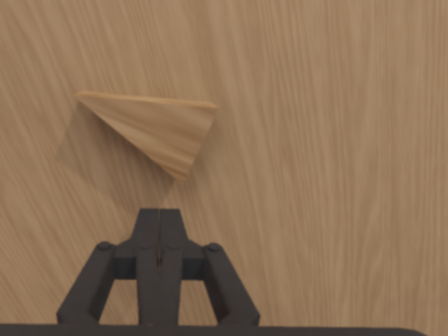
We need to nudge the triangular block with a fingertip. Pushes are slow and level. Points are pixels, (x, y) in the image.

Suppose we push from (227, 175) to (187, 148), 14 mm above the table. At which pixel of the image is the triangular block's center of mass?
(159, 126)

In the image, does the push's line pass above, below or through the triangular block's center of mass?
Through it

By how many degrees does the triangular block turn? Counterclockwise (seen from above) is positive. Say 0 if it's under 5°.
0
